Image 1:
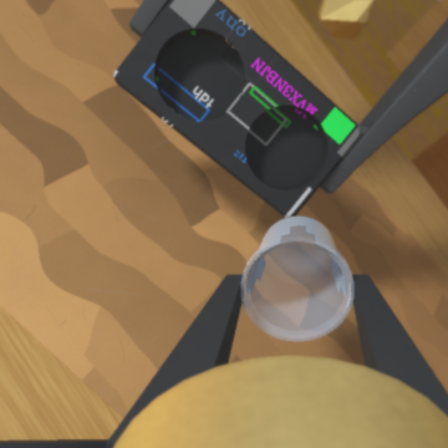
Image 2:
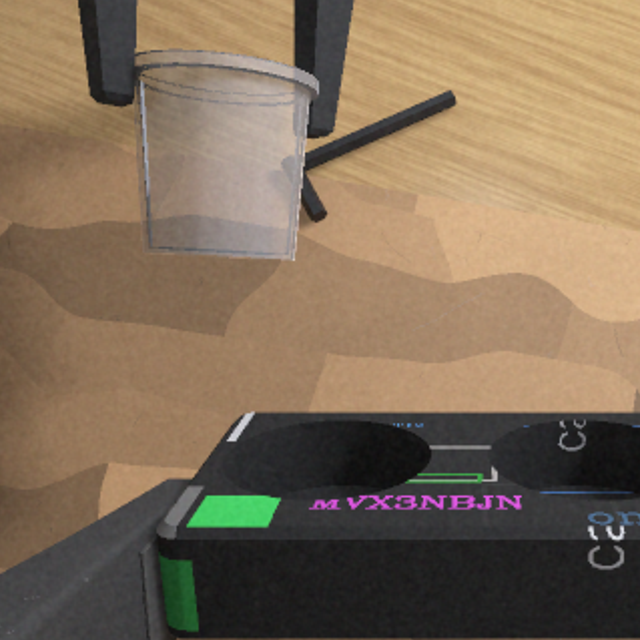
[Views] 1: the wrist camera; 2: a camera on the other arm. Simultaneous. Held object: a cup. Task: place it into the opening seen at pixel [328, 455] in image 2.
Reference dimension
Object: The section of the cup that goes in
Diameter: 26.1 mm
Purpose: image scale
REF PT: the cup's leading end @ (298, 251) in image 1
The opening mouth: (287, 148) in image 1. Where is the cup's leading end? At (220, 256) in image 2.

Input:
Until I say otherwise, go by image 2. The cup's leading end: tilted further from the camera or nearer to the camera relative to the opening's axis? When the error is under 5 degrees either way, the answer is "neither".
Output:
Nearer

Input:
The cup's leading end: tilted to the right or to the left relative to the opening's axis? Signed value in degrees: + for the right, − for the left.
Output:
-5

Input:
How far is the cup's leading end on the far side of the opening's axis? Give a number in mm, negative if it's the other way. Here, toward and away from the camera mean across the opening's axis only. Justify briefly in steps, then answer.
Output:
Leading end at (220, 256), opening at (328, 455)
Gap along the axis ≈ 27.4 mm
Pushed straight in, it lands at (232, 401)
Its miss has a component of 61.6 px further from the camera
Scale that way ≈ 1.99 px/mm
Offset = 61.6 / 1.99 = 31.0 mm
So: 31.0

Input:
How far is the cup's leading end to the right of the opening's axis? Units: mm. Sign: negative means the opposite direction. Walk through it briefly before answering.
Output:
Leading end at (220, 256), opening at (328, 455)
Gap along the axis ≈ 27.4 mm
Pushed straight in, it lands at (232, 401)
Its miss has a component of 91.0 px to the left
Scale that way ≈ 5.88 px/mm
Offset = 91.0 / 5.88 = 15.5 mm
So: -15.5
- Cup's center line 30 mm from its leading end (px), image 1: (297, 289)
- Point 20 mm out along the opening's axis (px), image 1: (295, 150)
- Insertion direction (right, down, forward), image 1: [-0.17, -0.19, 0.97]
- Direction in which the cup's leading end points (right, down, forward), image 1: [0.00, -0.31, 0.95]
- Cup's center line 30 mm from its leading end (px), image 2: (223, 84)
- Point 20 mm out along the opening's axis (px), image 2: (322, 334)
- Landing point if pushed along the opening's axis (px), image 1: (287, 235)

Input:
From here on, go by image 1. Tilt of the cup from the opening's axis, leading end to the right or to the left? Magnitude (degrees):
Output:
Right, 10 degrees

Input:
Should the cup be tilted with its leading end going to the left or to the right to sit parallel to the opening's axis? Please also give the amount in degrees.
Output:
Left, 10 degrees
